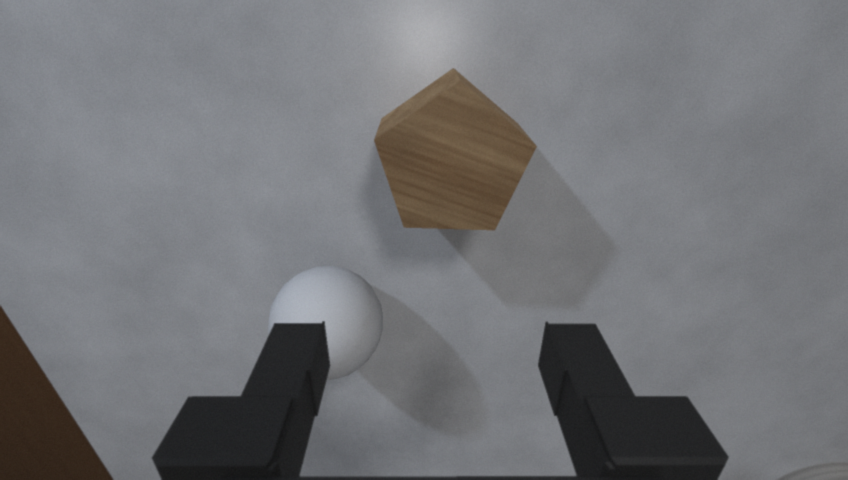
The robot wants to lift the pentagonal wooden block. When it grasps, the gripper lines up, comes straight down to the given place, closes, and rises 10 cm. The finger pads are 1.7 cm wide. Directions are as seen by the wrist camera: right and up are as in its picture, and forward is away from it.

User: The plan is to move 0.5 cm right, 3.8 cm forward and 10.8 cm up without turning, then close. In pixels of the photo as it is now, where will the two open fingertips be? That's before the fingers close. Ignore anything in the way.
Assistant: [362, 36] and [527, 37]

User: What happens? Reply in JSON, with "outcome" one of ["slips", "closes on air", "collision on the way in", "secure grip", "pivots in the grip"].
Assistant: {"outcome": "closes on air"}

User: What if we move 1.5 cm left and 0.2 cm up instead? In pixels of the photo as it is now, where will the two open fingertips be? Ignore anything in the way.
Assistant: [277, 337] and [491, 338]

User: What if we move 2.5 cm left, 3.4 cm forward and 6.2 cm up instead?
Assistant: [281, 155] and [450, 155]

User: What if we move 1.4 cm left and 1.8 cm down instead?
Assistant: [281, 405] and [495, 405]

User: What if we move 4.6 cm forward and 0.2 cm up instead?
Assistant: [353, 311] and [510, 311]
